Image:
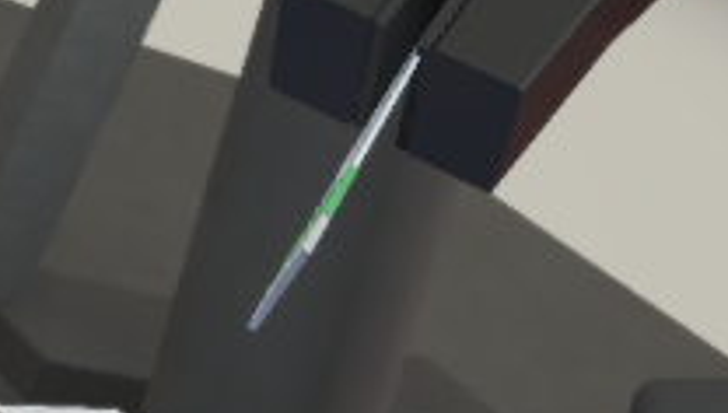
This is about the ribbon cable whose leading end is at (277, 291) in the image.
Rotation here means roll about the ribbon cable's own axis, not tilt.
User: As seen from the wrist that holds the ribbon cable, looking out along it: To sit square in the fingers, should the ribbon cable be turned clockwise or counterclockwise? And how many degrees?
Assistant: clockwise, 14 deg

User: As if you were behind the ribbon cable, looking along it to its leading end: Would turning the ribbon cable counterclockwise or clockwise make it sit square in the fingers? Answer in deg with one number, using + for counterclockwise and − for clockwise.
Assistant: -14

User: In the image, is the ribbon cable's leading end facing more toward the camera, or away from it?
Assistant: toward

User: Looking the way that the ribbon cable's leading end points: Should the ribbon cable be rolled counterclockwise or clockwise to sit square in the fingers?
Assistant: clockwise

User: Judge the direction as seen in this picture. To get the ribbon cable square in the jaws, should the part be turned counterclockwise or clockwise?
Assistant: counterclockwise
